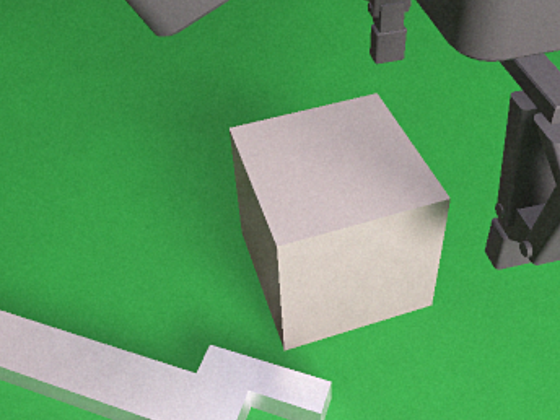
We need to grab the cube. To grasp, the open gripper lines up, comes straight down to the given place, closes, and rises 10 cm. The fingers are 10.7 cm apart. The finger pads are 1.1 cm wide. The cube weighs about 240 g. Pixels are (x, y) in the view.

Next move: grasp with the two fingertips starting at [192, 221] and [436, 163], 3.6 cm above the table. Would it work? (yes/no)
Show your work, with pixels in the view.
Way in: clear.
The fingers overlap it by 2.9 cm from their tips.
Width at the pads: 6.4 cm
Once gripped, the pads press on it head-on.
Weight: about 240 g
Center of mass: [332, 218], 1.2 cm horizontally from the middle of where it's gripped
The pads can hold that.
Answer: yes
